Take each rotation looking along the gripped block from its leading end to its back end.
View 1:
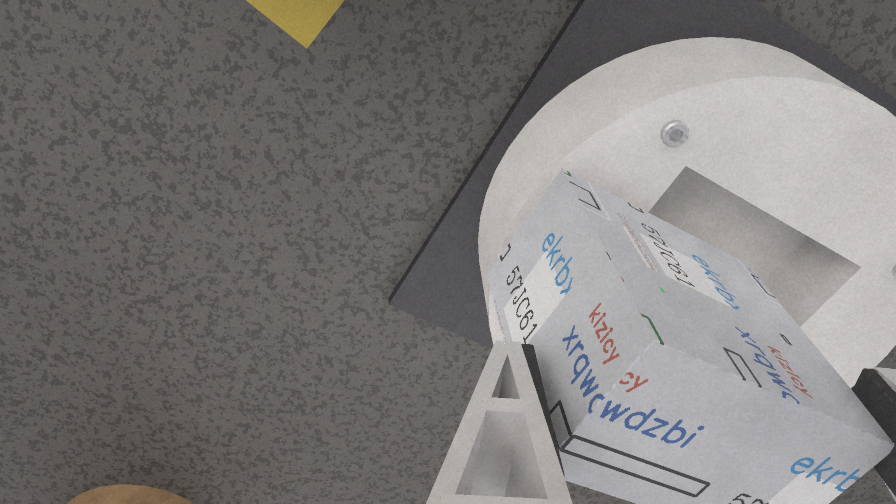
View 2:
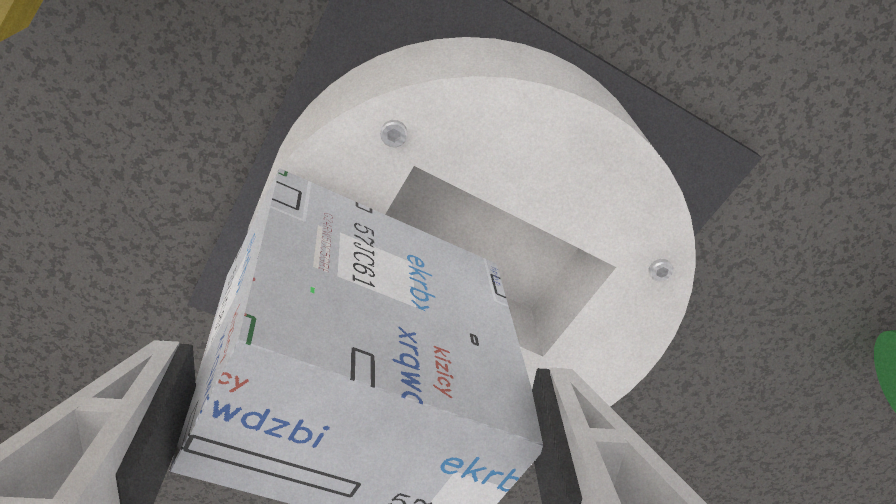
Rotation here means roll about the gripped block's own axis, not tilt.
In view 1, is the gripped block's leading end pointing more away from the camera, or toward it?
Away
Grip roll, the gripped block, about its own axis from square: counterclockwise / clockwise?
Counterclockwise
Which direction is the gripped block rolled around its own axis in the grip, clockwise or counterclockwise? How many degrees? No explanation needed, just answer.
Counterclockwise, 23 degrees
